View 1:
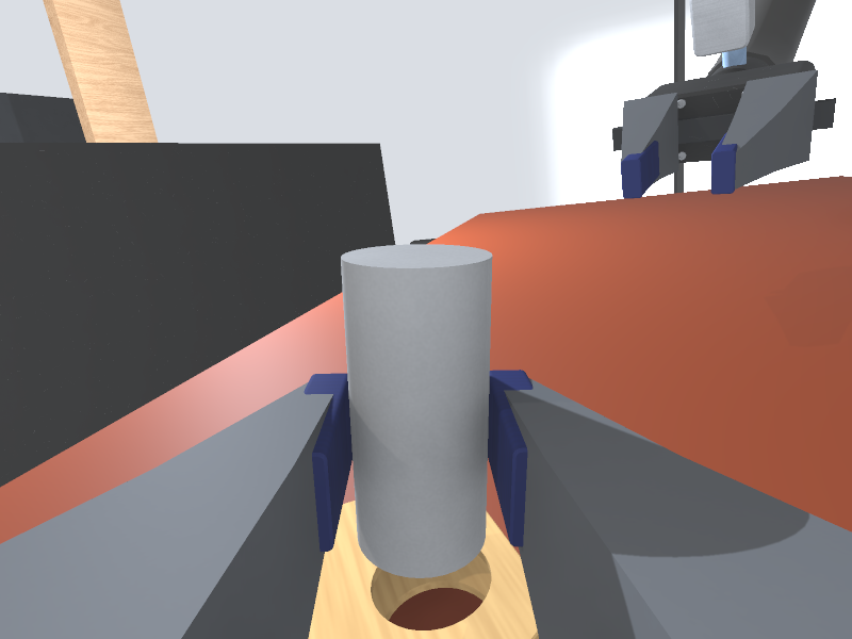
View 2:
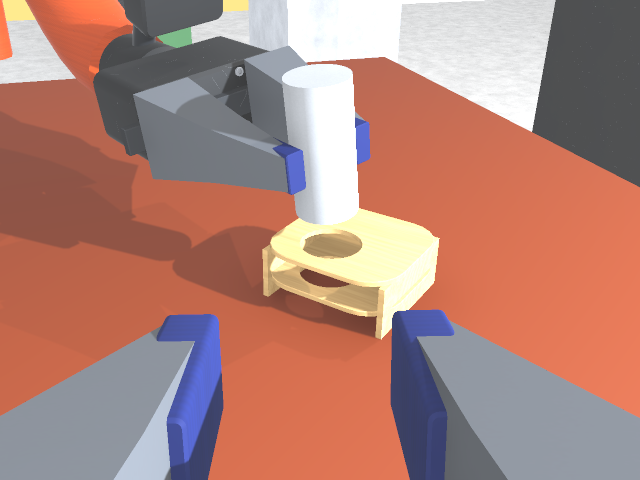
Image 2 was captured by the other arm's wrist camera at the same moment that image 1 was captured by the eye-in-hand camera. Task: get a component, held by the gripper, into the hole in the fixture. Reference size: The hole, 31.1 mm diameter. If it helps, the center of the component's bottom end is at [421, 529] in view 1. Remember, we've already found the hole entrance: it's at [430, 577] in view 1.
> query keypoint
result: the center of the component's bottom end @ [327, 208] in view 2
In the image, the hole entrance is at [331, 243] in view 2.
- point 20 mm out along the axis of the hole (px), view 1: [420, 511]
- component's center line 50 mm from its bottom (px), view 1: [418, 330]

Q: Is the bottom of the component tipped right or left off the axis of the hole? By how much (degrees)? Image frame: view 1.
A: left, 7°

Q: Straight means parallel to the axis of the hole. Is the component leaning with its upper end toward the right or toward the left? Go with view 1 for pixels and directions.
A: Its upper end is leaning toward the right.

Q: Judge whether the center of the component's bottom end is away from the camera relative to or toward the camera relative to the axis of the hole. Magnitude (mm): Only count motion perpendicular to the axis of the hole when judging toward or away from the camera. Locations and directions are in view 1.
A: toward, 3.5 mm
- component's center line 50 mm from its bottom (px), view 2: [319, 111]
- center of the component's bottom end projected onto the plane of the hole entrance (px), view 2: [326, 240]
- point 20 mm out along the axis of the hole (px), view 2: [332, 206]
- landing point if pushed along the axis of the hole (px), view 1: [431, 588]
